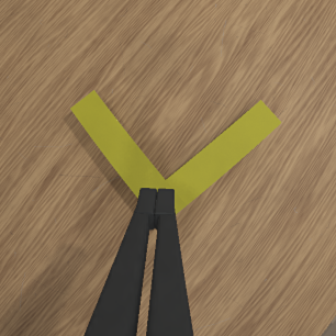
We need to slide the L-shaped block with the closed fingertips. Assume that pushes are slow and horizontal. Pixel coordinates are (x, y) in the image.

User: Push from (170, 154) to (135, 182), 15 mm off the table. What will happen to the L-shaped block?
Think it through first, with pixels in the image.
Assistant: In the image, it goes mostly left.
The center of mass is at (171, 155).
The push's line passes through the center of mass.
Pushing left, through the center of mass, slides it with almost no turn.
Answer: It slides along with almost no turn.
